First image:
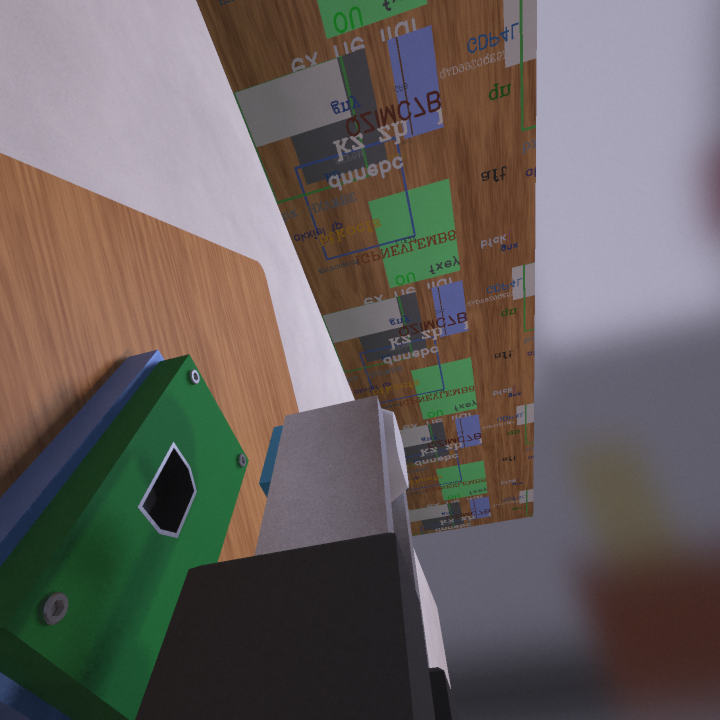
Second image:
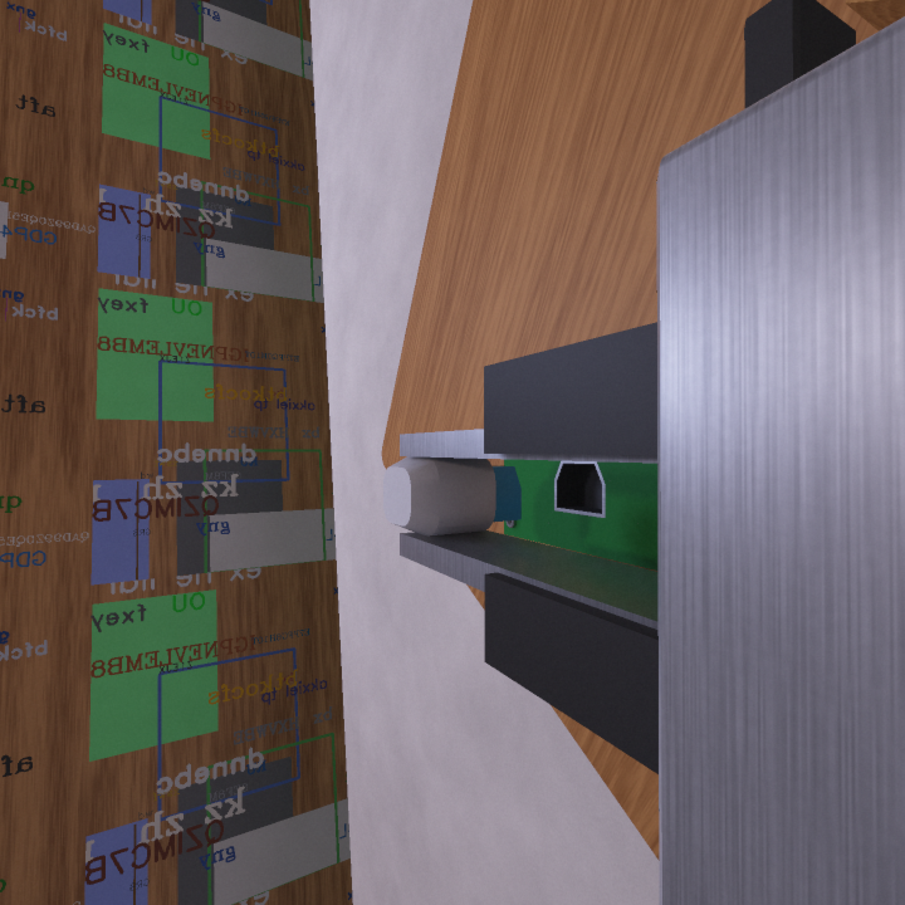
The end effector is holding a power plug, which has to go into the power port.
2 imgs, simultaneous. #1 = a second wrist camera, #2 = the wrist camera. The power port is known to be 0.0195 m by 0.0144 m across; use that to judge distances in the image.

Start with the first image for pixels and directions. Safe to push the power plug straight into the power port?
Yes. It's lined up and straight, so push it straight in.

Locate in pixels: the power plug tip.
(276, 472)

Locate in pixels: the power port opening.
(172, 493)

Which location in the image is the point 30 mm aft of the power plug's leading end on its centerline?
(393, 450)

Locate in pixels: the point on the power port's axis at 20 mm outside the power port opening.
(243, 479)

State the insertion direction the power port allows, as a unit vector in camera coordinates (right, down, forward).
[-0.96, 0.22, 0.15]

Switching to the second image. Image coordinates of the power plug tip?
(500, 490)

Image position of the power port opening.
(578, 487)

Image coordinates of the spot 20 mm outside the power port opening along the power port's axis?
(526, 489)

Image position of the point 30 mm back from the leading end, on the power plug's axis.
(402, 495)

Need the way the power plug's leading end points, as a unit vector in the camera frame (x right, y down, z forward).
[0.87, 0.00, 0.49]

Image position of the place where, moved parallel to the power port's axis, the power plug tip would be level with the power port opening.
(578, 487)

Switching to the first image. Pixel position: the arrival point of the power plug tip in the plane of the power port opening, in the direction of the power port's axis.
(172, 493)
